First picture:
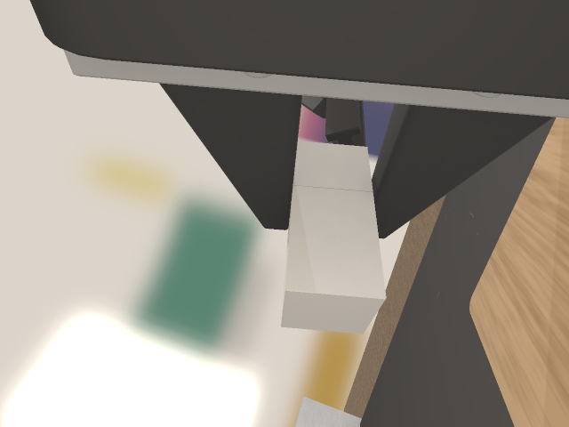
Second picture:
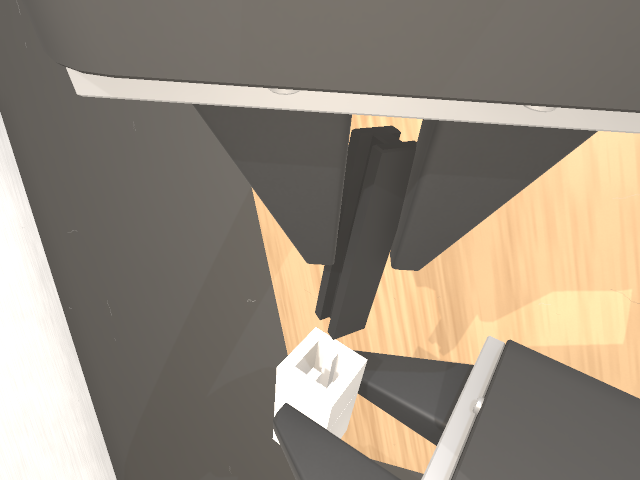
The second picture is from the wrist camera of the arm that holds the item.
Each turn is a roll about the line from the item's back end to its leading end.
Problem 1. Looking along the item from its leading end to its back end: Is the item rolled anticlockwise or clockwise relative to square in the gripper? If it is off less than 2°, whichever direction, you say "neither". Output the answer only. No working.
clockwise
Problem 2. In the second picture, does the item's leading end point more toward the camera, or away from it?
away
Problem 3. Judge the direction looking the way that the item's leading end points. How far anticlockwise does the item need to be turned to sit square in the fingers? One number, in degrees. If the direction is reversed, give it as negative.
-31.0
